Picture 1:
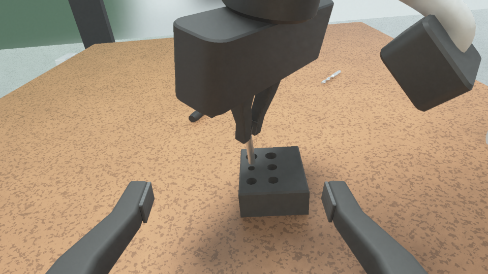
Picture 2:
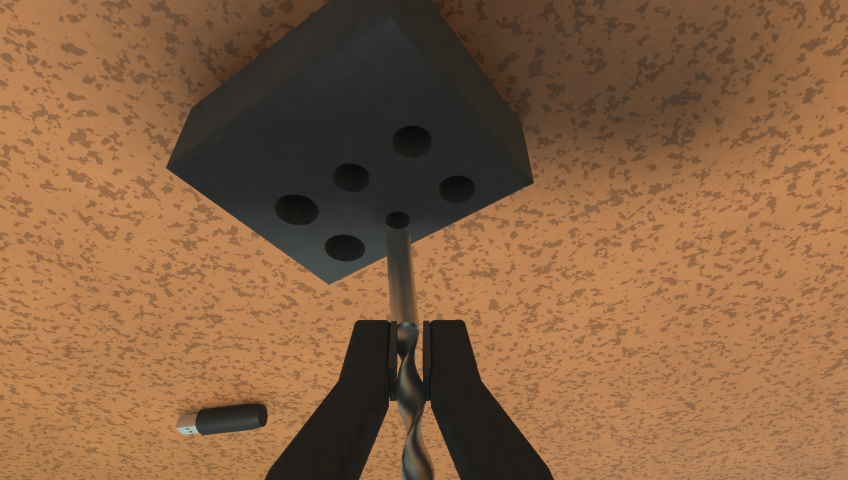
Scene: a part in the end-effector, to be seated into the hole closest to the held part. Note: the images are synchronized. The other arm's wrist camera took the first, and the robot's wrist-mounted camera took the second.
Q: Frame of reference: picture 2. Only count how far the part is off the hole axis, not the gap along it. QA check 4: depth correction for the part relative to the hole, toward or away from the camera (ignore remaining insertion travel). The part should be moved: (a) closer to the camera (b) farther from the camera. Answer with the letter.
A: b

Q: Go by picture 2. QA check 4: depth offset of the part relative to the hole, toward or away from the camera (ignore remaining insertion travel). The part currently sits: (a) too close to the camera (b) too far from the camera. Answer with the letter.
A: a

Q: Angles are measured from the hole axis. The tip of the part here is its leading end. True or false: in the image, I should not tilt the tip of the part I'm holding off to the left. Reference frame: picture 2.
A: True

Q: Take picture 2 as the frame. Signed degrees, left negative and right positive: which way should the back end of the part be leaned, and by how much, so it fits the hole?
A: -5°
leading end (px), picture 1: [252, 162]
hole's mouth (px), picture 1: [251, 168]
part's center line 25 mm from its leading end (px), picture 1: [248, 141]
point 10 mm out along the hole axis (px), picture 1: [250, 159]
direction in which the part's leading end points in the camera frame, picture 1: [0.13, 0.82, 0.56]
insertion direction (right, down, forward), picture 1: [0.08, 0.85, 0.51]
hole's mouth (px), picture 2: [397, 220]
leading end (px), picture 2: [397, 235]
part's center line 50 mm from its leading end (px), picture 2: [412, 411]
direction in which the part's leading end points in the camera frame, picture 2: [-0.09, -0.74, 0.67]
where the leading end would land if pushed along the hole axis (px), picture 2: [398, 217]
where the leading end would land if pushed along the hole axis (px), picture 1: [252, 168]
